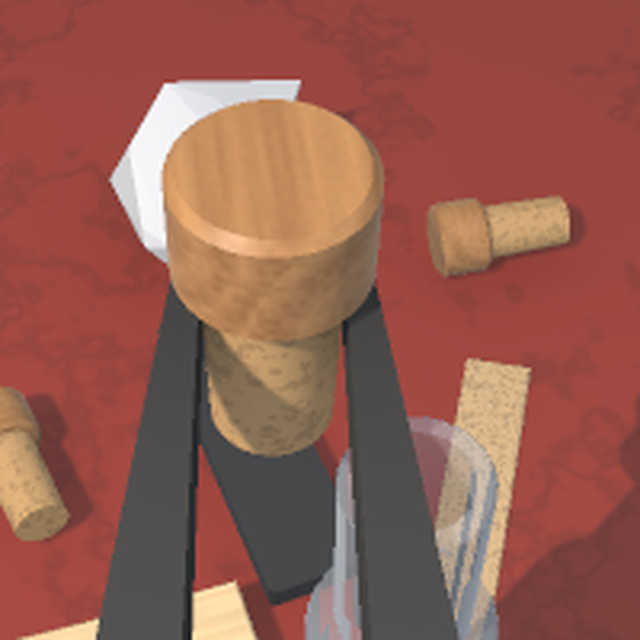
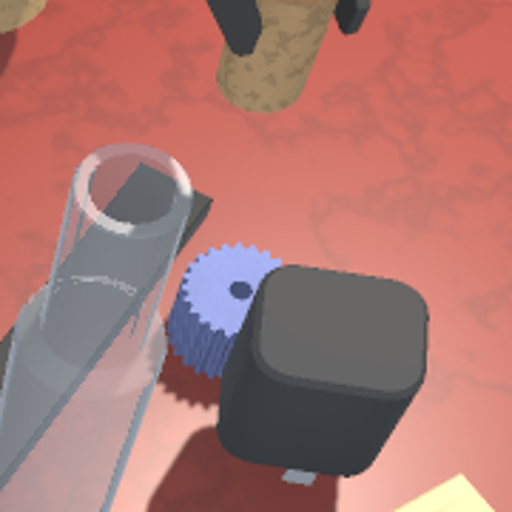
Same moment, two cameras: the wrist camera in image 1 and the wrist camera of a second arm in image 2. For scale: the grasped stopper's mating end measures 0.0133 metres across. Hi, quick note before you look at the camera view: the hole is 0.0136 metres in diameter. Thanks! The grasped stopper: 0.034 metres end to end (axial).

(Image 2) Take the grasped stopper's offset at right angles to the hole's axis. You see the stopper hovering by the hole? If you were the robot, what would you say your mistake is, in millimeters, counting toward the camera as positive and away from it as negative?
-9.2 mm

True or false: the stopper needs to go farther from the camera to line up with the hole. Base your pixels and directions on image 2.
False

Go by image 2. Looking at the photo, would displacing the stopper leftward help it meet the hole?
Yes

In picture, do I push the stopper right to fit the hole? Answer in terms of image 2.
No

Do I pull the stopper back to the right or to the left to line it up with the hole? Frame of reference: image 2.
left
